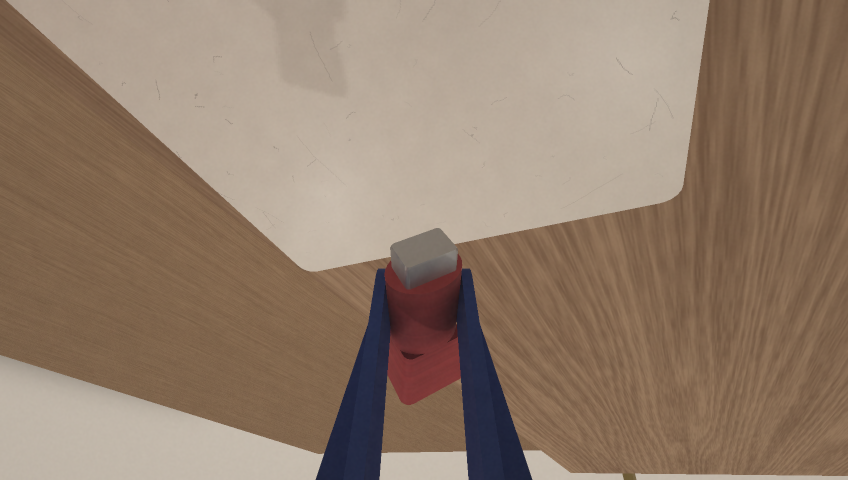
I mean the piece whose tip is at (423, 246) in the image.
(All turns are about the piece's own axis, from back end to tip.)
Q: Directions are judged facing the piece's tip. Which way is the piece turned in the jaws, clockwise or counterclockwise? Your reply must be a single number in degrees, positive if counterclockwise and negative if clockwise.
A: 28
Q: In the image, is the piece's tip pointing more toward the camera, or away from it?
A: Toward
